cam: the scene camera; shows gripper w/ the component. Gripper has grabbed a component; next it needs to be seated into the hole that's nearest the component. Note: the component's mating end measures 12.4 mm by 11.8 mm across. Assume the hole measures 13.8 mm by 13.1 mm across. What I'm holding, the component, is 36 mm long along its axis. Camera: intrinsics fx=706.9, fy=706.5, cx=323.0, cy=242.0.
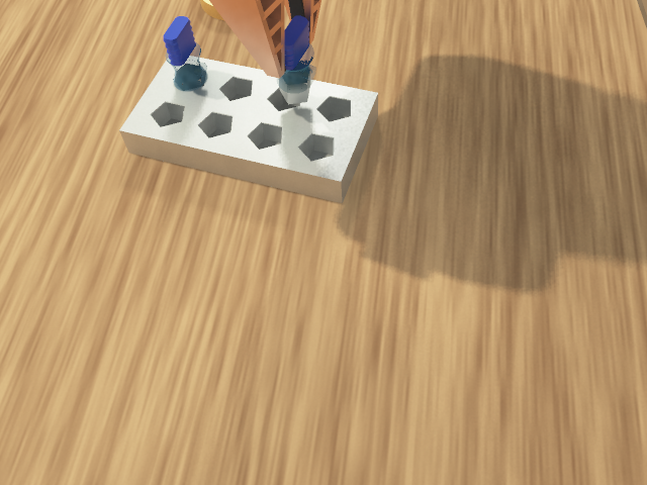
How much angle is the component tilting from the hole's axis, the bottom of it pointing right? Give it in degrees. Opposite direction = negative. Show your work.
Bottom at (295, 92)
30 mm back along its center line: (294, 41)
If it were straight, that would be at (288, 31)
The difference has a component of 4.4 px right
At about 2.8 px/mm, that's 4.4 / 2.8 = 1.6 mm
Its top leans asin(1.6 / 30) = 3° that way, so its bottom points left
Answer: -3

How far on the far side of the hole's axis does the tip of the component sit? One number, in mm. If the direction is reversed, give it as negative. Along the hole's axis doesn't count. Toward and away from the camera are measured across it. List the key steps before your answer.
Bottom at (295, 92), hole at (285, 98)
Gap along the axis ≈ 5.0 mm
Pushed straight in, it lands at (296, 101)
Its miss has a component of 5.1 px to the near side
Scale that way ≈ 1.77 px/mm
Offset = 5.1 / 1.77 = 2.9 mm
Answer: -2.9

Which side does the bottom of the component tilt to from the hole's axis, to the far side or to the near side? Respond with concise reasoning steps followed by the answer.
Bottom at (295, 92)
30 mm back along its center line: (294, 41)
If it were straight, that would be at (288, 31)
The difference has a component of 9.9 px to the near side
At about 1.85 px/mm, that's 9.9 / 1.85 = 5.4 mm
Its top leans asin(5.4 / 30) = 10° that way, so its bottom points to the far side
Answer: far side

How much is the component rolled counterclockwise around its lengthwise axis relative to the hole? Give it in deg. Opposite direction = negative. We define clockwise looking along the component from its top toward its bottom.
-8

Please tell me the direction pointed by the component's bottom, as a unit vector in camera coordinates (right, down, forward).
[-0.01, 0.41, 0.91]

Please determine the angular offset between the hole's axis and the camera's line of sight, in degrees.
46°

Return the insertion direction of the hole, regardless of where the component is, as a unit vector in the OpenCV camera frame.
[0.06, 0.56, 0.83]
